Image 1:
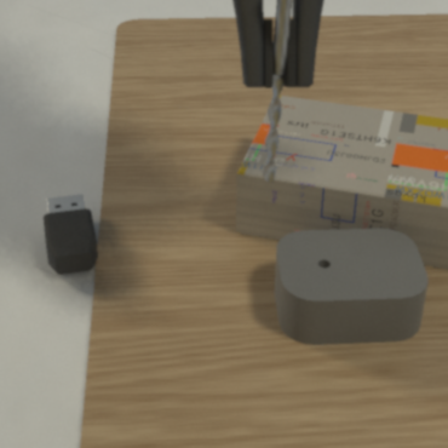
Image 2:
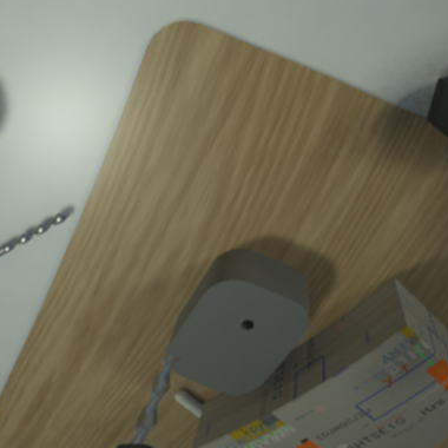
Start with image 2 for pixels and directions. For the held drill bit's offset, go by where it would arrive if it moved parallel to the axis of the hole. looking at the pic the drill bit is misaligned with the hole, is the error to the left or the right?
to the left
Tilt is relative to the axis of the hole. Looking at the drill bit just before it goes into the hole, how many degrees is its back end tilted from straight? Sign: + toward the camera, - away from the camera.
-2°
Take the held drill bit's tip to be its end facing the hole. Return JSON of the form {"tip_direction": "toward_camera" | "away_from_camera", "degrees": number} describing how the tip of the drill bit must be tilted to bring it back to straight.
{"tip_direction": "away_from_camera", "degrees": 2}
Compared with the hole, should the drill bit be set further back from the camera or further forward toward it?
Further back
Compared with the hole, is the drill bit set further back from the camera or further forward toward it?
Further forward
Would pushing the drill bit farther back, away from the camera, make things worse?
No
